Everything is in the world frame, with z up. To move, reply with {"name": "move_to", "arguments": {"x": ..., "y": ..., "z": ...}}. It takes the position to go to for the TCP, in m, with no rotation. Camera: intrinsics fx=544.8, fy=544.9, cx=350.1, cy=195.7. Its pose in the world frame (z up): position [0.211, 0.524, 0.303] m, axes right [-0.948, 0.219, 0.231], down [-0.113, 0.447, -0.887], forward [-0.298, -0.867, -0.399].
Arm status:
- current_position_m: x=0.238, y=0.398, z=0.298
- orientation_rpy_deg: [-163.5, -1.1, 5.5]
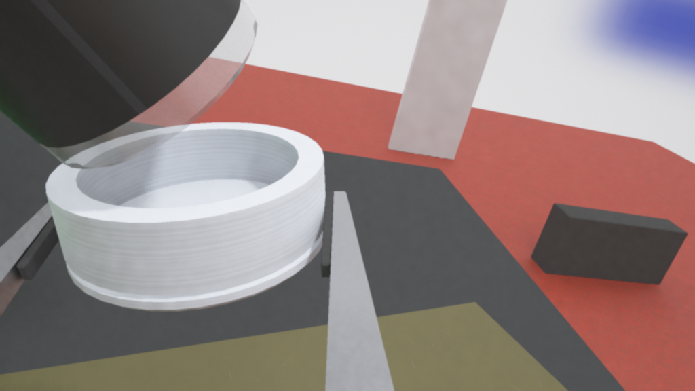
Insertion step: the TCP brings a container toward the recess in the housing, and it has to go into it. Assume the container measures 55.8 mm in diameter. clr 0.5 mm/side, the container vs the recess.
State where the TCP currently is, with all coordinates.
x=0.238, y=0.398, z=0.298
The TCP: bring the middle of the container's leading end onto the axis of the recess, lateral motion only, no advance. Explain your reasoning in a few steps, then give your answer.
Now at x=0.238, y=0.398, z=0.298
Move by x=-0.004, y=-0.007, z=0.001
x: 0.238 - 0.004 = 0.234
y: 0.398 - 0.007 = 0.391
z: 0.298 + 0.001 = 0.299
Final answer: {"name": "move_to", "arguments": {"x": 0.234, "y": 0.391, "z": 0.299}}
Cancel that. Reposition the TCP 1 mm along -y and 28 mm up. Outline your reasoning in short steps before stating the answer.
Now at x=0.238, y=0.398, z=0.298
Move by x=0.000, y=-0.001, z=0.028
x: 0.238 + 0.000 = 0.238
y: 0.398 - 0.001 = 0.397
z: 0.298 + 0.028 = 0.326
Final answer: {"name": "move_to", "arguments": {"x": 0.238, "y": 0.397, "z": 0.326}}
